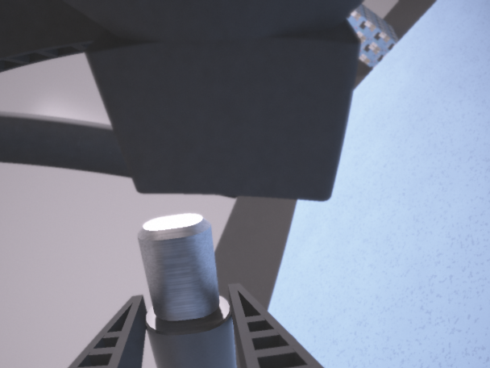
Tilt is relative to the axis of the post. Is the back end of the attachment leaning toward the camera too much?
Yes
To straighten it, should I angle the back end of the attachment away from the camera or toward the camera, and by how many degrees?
Away from the camera, 31.7 degrees
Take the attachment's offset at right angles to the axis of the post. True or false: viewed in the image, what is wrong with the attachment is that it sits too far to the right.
True
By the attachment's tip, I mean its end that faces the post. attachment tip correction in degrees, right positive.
-2.5
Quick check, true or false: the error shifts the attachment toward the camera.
True
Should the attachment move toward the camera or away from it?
away
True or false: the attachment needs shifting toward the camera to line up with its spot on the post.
False
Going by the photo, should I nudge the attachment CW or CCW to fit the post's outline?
Nudge it 14.8° CCW.
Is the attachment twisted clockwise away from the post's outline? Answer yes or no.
Yes
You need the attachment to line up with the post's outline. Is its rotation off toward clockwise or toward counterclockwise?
It's off toward clockwise.
